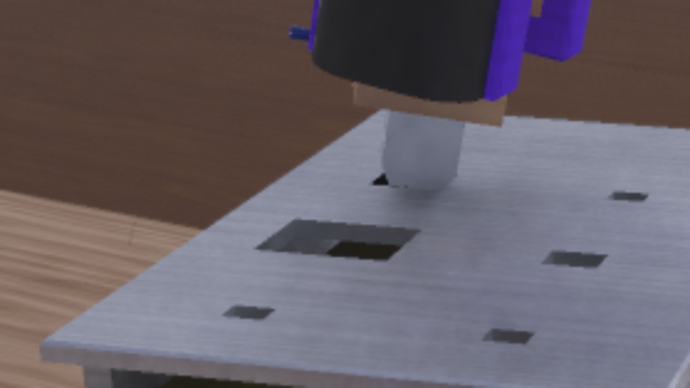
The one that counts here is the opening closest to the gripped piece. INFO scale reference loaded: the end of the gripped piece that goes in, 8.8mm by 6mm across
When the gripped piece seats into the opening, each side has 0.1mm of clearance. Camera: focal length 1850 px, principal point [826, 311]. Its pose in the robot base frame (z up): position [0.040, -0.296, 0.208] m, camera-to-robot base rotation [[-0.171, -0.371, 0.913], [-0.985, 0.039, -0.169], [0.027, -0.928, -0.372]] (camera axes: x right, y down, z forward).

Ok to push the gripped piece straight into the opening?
No. Swing the gripped piece's upper end 11.7° left, pivoting on its tip. Turn it 23.9° clockwise, as seen from its upper end. Shift the gripped piece 4 mm away from the camera. Then guide it straight in.

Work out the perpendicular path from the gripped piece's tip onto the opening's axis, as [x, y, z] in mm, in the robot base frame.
[3.8, 0.3, 0.0]

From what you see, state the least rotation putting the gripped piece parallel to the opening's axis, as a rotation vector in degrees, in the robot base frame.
[-12, 0, 0]

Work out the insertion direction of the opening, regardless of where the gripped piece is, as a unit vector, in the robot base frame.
[0.00, 0.00, -1.00]

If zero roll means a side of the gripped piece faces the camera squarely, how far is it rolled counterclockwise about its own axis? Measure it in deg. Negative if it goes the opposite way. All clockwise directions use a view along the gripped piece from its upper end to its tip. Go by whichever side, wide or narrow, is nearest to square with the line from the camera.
5.4

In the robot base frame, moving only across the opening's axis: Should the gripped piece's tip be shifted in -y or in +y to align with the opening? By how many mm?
0 mm

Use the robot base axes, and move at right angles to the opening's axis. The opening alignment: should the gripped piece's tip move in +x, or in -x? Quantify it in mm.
+x, 4 mm

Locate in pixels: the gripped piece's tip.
[414, 182]

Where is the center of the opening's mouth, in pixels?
[413, 179]

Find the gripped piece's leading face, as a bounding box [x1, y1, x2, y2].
[387, 173, 441, 191]

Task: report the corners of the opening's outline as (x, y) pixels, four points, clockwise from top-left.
[368, 184], [388, 169], [457, 174], [439, 190]

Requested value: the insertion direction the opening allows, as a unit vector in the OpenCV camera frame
[-0.03, 0.93, 0.37]

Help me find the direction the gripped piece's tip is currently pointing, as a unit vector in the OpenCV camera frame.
[-0.22, 0.92, 0.32]

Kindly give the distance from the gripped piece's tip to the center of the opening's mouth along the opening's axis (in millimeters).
1 mm

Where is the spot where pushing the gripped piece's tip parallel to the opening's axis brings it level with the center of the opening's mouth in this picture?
[414, 189]

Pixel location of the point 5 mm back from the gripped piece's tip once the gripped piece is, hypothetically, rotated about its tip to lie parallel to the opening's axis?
[412, 143]
